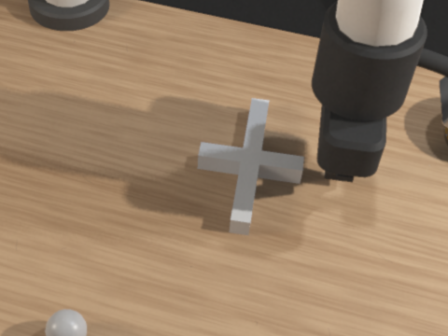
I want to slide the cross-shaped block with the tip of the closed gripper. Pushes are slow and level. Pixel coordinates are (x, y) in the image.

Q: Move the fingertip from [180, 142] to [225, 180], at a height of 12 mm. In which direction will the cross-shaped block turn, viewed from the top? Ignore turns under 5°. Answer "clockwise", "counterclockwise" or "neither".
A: counterclockwise
